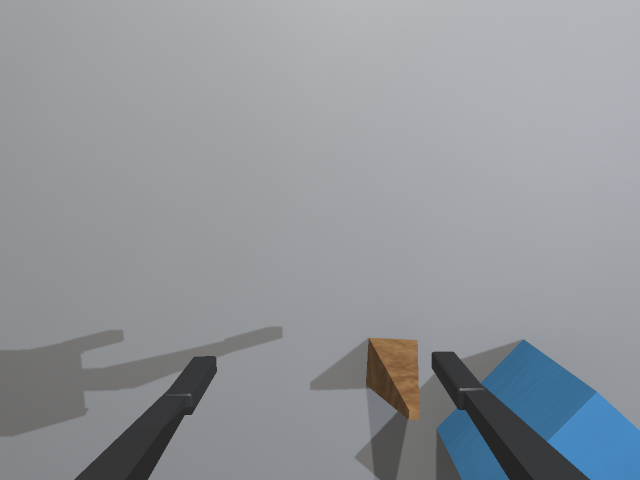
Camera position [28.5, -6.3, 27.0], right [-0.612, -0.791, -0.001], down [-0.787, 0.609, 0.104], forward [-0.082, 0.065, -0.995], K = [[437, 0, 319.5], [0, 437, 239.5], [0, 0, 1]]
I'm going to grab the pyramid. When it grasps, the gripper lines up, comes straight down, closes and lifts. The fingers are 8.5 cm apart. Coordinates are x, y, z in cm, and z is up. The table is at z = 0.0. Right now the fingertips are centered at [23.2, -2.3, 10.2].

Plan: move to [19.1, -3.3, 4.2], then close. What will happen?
The fingers miss it, and close on air.
